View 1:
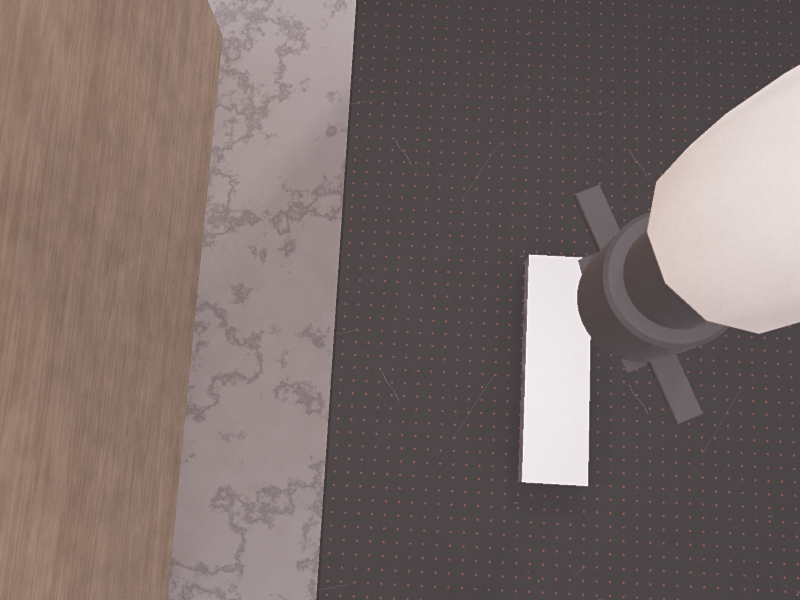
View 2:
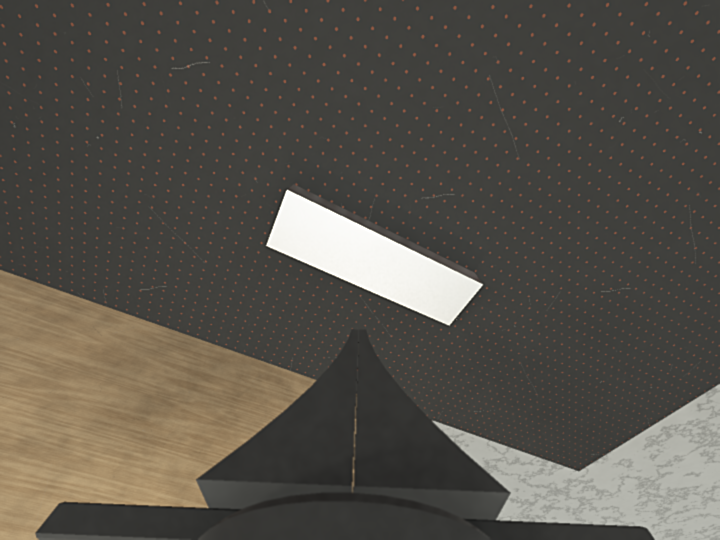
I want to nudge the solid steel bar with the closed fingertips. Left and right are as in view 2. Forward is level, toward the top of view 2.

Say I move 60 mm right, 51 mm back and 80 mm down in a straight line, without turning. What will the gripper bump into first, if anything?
Nothing
